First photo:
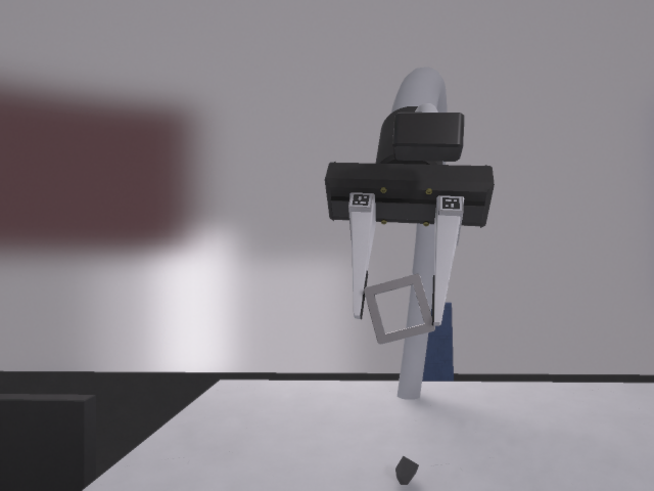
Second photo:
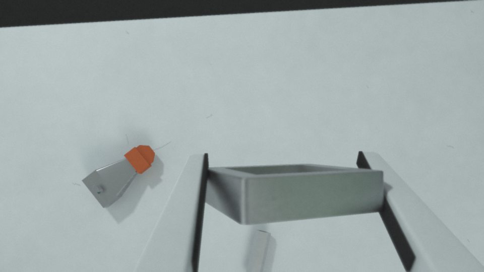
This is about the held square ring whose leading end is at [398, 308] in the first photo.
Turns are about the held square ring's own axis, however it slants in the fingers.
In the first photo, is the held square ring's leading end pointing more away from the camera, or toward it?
Toward
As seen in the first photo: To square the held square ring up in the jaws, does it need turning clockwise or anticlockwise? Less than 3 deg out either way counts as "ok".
Clockwise
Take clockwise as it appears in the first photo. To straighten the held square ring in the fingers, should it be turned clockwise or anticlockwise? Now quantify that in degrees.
Clockwise, 19 deg
